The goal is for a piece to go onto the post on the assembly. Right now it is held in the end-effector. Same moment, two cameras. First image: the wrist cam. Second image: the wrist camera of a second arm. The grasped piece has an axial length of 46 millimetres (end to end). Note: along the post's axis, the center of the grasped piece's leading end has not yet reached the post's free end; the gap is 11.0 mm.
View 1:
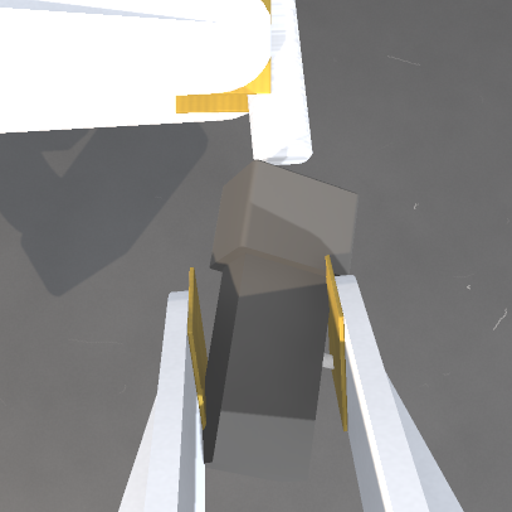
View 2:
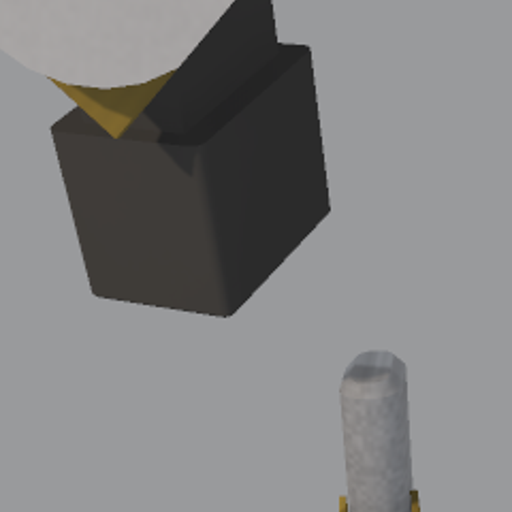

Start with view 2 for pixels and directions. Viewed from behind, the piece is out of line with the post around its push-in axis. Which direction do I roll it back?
Counterclockwise
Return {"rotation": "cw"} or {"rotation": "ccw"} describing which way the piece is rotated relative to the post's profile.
{"rotation": "cw"}
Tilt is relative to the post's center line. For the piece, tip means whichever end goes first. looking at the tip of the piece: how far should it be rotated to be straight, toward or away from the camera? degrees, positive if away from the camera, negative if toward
-13.3°
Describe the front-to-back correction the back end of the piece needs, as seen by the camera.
Leaning away from the camera
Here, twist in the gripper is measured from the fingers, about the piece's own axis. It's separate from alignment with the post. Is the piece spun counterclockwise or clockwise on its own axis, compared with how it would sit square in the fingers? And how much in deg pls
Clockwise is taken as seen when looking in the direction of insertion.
Clockwise, 26.6 deg
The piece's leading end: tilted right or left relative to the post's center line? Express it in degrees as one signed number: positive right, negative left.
2.9
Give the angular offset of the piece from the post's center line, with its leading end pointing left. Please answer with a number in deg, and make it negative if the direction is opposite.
-2.9
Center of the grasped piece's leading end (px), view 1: [290, 190]
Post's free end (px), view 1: [283, 160]
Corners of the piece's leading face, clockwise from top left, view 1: [221, 186], [255, 157], [361, 193], [320, 218]
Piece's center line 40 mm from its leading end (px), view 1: [254, 431]
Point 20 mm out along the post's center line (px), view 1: [294, 266]
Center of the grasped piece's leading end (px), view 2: [214, 252]
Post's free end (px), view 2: [372, 366]
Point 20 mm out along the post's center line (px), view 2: [356, 132]
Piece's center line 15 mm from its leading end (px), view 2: [182, 79]
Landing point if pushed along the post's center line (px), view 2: [229, 375]
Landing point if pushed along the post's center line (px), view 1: [283, 128]
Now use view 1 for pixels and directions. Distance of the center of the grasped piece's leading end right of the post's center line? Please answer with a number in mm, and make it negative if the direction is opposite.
0.6
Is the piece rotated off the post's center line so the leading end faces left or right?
Right
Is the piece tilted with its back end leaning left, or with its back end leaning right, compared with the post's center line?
Left
